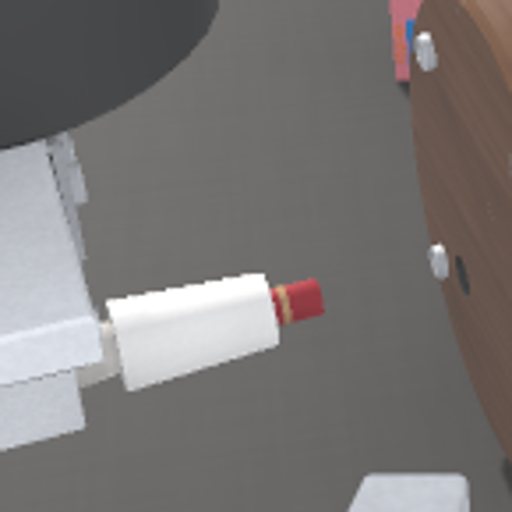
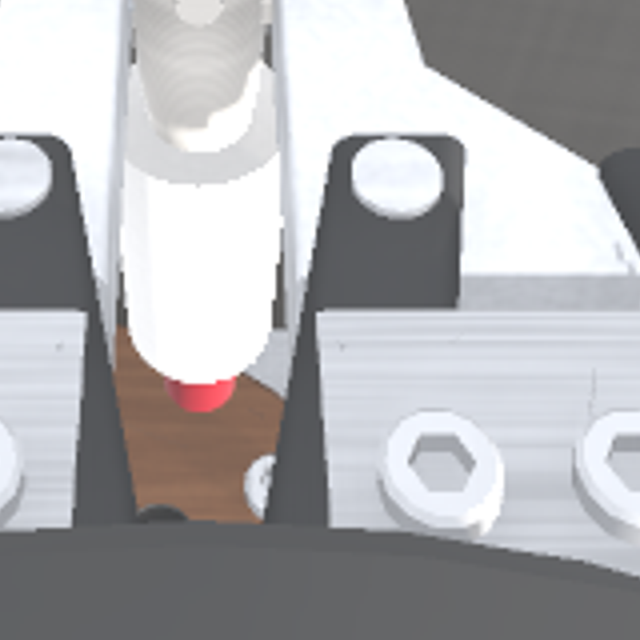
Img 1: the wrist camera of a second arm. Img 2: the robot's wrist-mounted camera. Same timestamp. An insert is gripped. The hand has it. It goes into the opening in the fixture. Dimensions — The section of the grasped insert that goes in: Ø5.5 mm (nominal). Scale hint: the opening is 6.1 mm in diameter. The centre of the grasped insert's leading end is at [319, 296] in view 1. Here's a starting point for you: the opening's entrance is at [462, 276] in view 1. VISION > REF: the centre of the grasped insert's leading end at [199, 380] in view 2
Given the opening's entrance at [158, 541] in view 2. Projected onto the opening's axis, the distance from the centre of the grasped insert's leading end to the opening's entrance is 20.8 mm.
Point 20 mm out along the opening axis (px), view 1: [330, 308]
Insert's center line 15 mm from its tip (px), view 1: [215, 322]
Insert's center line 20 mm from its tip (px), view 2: [199, 199]
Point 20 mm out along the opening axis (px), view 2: [157, 385]
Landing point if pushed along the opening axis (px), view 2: [197, 542]
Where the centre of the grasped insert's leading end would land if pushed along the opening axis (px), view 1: [455, 263]
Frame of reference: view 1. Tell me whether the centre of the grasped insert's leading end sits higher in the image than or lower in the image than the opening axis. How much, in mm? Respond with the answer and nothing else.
2.1 mm higher
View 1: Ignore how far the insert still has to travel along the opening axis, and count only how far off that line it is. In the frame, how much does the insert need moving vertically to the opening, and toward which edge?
2.1 mm, toward the bottom edge
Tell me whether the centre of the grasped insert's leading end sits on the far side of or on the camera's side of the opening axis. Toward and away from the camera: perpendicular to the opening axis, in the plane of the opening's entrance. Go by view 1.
Far side
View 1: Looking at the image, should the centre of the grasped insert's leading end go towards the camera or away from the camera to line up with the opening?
Towards
